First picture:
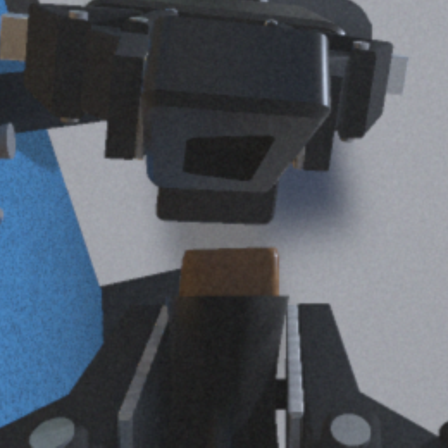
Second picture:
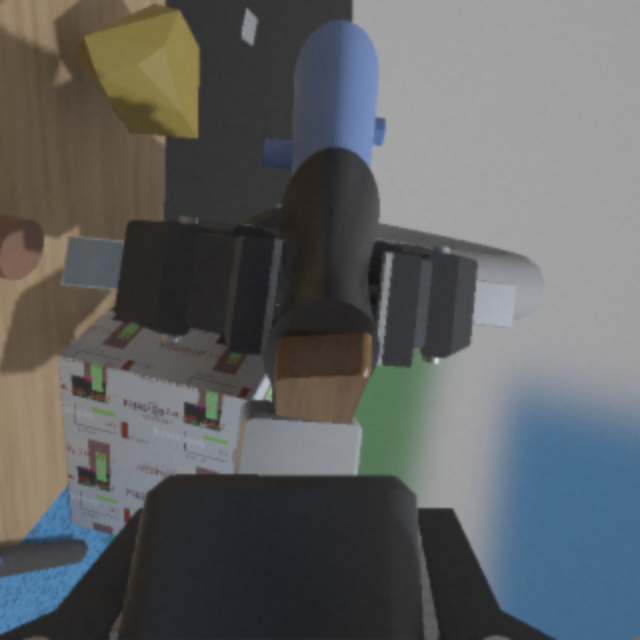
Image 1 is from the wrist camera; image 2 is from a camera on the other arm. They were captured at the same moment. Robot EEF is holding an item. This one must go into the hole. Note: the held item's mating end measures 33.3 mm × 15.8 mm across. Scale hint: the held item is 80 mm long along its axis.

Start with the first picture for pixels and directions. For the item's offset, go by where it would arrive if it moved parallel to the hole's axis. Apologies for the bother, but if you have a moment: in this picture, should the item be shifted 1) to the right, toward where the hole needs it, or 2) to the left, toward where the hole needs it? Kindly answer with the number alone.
2
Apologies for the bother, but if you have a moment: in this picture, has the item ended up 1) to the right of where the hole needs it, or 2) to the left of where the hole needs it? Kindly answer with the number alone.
1
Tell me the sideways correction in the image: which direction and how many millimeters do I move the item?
Left, 2.3 mm
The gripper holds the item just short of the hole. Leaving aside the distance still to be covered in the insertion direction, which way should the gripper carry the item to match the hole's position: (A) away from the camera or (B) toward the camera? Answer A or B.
A
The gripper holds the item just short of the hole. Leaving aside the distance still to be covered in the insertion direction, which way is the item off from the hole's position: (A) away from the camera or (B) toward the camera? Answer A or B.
B
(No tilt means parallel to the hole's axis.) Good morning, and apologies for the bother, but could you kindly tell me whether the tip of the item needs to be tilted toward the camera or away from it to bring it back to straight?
Away
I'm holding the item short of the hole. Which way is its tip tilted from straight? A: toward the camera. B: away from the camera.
A
